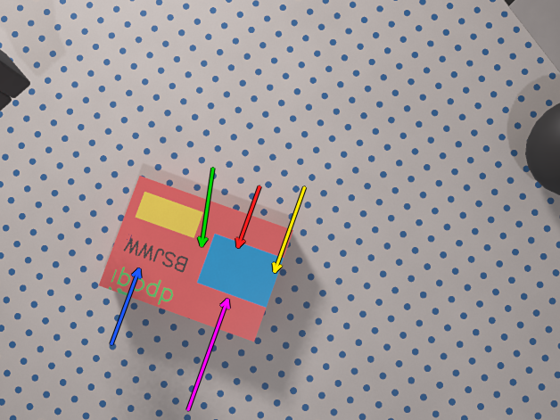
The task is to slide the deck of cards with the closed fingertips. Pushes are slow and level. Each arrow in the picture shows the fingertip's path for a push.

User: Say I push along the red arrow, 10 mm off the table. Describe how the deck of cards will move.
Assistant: It slides, and turns clockwise by about 25° (seen from above).

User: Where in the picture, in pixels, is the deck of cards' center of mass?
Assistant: [199, 257]

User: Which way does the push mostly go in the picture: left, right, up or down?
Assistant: down

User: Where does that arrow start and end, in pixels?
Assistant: From [259, 186] to [238, 246]
